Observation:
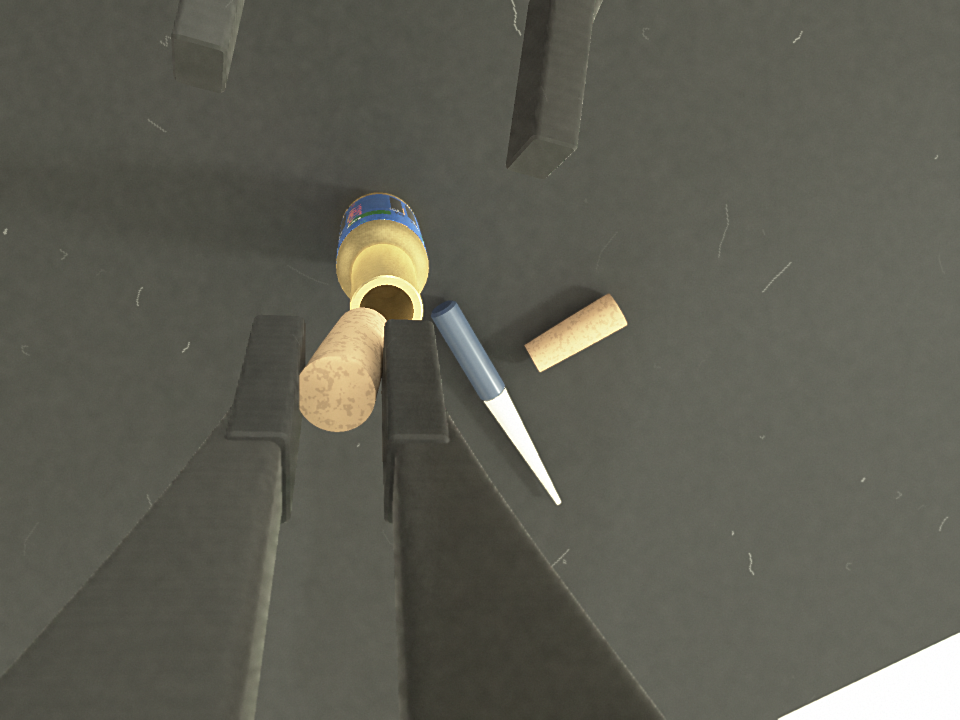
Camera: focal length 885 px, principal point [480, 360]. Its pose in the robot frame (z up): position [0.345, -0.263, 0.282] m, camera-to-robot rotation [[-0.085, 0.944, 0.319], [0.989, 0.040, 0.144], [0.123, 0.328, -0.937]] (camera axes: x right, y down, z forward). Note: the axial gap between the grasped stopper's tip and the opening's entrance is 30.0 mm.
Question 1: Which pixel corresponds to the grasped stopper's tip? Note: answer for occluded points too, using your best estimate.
[363, 334]

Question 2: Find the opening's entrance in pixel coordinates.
[386, 311]

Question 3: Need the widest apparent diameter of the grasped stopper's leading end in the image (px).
56 px

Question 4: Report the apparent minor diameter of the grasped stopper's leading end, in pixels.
52 px

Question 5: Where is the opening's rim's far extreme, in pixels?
[387, 337]

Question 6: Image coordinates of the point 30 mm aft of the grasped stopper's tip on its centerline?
[338, 388]

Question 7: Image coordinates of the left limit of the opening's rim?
[359, 312]

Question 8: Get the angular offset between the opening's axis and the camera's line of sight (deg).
16°

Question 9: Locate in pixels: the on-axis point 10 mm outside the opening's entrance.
[387, 324]

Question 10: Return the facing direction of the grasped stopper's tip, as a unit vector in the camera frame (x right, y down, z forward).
[0.00, -0.31, 0.95]

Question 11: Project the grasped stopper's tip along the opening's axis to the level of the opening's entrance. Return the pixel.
[363, 293]

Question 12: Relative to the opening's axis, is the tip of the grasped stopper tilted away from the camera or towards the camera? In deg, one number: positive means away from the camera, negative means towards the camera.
2

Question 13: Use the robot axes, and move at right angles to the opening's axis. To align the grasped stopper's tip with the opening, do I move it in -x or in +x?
+x

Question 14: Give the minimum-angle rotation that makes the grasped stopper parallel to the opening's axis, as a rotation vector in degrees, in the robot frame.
[-7, 1, 0]

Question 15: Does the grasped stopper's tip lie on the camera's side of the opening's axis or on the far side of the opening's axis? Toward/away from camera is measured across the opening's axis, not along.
camera's side

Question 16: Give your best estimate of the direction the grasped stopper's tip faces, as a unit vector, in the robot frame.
[0.02, 0.13, -0.99]
